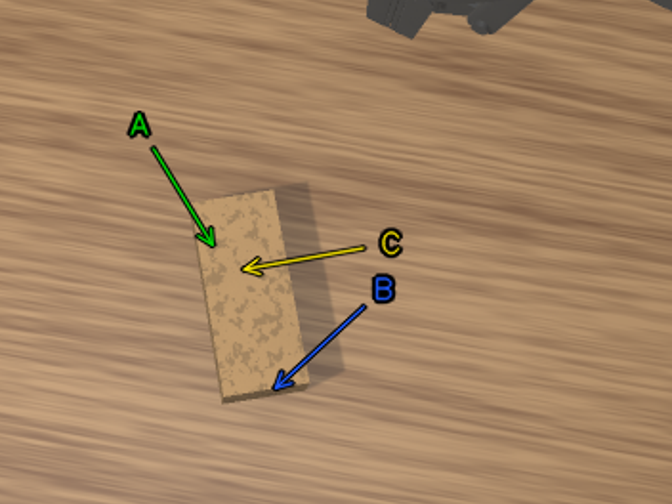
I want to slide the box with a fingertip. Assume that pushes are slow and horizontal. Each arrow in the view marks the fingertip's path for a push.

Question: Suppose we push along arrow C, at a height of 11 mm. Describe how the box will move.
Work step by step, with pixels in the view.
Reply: The push goes from [363, 248] to [244, 269].
In the view, it goes mostly left.
The center of mass is at [247, 296].
The push's line passes above the center of mass.
Pushing left, above the center of mass, turns it counterclockwise.
Answer: It slides, and turns counterclockwise by about 35° (seen from above).
